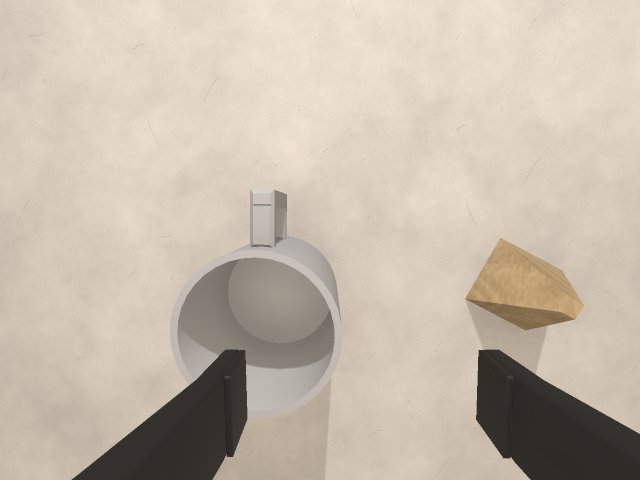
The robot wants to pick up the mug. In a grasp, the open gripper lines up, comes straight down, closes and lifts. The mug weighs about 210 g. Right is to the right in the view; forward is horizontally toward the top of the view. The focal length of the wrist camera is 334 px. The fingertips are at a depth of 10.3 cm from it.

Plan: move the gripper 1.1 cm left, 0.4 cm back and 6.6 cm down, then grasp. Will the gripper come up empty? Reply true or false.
false

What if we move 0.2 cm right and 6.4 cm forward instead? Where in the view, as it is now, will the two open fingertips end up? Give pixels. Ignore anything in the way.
(249, 177) and (493, 174)

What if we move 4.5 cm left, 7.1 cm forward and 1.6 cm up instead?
(48, 141) and (333, 137)

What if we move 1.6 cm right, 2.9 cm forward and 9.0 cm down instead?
(311, 254) and (436, 253)
